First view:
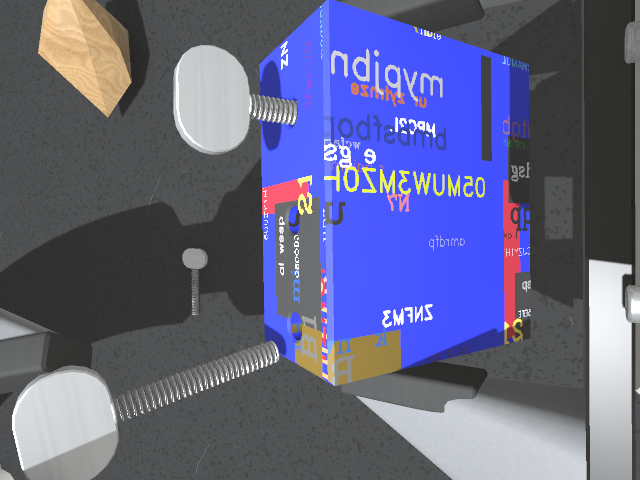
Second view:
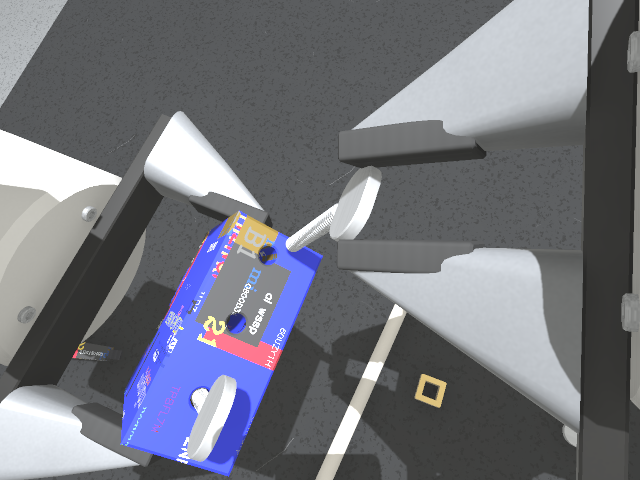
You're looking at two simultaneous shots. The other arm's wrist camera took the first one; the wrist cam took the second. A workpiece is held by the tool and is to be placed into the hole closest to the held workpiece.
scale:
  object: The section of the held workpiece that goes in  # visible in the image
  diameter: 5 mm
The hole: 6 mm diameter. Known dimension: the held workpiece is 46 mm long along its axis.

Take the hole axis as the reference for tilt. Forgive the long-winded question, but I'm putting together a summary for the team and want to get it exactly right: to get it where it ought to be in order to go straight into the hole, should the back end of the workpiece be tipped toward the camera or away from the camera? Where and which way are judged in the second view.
Toward

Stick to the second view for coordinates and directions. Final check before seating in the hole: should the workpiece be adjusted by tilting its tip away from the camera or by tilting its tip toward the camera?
It should be adjusted by tilting its tip 3° away from the camera.

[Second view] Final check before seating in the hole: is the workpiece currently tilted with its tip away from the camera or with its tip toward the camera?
It is tilted with its tip 3° toward the camera.

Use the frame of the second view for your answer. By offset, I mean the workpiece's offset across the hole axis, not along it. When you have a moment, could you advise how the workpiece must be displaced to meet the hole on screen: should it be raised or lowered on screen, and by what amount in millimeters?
Lowered, 1.6 mm

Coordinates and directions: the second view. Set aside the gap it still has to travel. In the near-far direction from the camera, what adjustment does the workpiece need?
Move it nearer the camera.

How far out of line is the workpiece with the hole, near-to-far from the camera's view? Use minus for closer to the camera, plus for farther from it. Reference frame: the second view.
+7.6 mm

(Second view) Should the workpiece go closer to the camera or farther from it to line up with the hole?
Closer

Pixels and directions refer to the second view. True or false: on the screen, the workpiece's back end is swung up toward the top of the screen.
True
